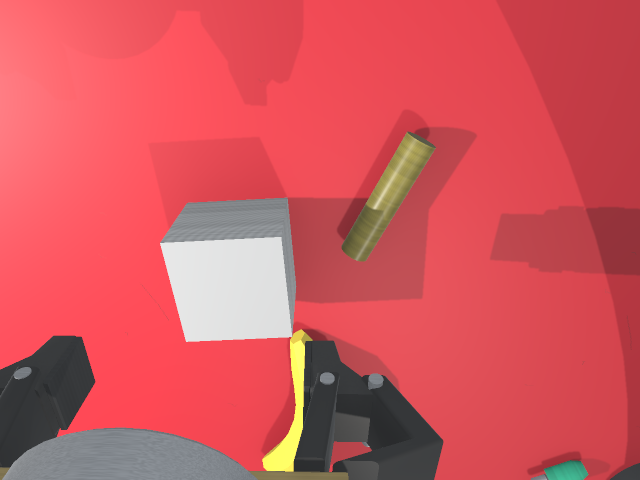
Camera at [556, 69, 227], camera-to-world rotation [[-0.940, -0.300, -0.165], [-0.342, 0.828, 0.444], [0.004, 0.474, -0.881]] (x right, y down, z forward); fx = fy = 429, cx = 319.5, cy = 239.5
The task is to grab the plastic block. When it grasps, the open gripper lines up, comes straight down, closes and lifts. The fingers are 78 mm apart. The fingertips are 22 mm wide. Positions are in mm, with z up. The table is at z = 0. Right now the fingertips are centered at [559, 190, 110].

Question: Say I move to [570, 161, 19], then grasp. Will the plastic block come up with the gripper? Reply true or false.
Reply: false

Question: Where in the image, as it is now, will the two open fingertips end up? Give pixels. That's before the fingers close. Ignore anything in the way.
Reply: [157, 186] and [309, 190]

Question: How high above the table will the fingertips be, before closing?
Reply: 19 mm

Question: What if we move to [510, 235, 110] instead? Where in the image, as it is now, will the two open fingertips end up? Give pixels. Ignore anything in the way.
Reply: [196, 462] and [378, 465]

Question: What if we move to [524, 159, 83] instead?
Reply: [218, 278] and [413, 283]
